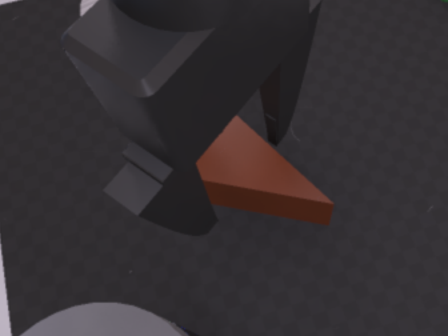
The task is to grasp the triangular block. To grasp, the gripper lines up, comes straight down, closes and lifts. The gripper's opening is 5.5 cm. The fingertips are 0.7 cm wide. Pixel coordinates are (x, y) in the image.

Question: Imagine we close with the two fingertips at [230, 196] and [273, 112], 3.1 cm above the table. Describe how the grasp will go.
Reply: It's held firmly, and lifts cleanly.
